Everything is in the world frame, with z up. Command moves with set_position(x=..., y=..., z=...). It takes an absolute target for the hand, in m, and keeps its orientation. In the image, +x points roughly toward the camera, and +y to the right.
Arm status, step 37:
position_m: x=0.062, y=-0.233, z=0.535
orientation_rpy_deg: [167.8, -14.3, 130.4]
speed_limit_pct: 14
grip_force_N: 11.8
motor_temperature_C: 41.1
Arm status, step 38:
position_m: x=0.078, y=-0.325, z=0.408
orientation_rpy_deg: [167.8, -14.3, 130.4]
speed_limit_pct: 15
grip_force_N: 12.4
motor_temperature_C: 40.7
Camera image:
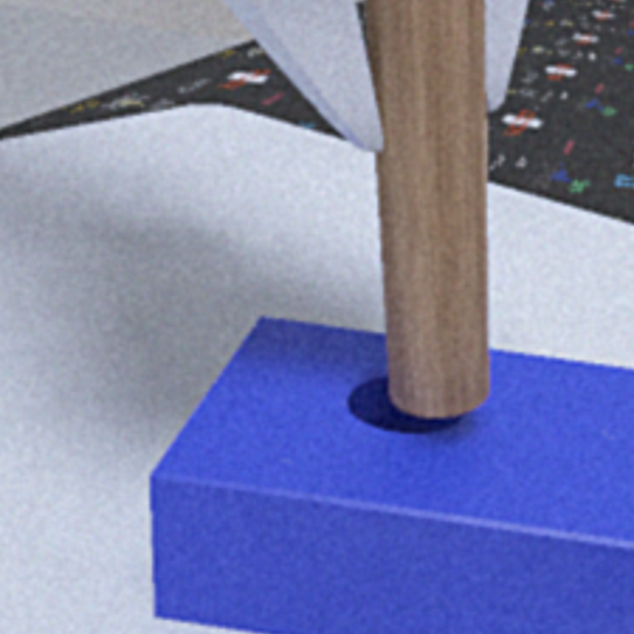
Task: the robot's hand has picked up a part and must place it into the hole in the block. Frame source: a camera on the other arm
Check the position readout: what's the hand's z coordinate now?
0.408
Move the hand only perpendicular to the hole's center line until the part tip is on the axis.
set_position(x=0.070, y=-0.332, z=0.408)
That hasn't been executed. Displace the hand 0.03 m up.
set_position(x=0.078, y=-0.325, z=0.438)
